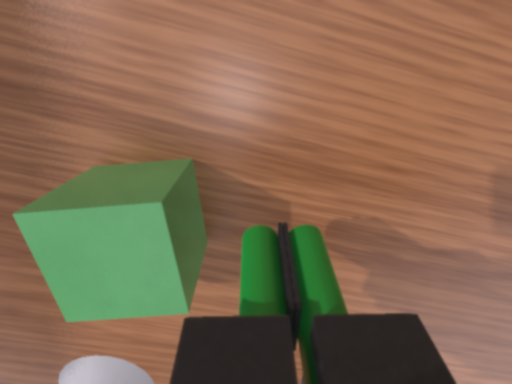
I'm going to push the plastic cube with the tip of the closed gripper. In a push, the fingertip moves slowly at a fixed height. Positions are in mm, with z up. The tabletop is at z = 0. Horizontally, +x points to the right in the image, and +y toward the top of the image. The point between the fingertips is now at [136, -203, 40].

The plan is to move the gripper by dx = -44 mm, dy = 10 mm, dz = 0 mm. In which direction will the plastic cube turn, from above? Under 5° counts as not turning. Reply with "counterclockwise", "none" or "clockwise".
counterclockwise

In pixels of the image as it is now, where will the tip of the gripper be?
[158, 220]

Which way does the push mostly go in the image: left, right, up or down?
left

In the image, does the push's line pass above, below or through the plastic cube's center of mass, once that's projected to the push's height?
Above it

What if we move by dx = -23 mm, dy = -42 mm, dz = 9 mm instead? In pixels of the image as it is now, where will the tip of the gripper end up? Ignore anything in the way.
[223, 343]

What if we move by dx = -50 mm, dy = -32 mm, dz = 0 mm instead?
[157, 308]

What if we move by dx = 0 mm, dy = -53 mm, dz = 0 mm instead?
[276, 342]
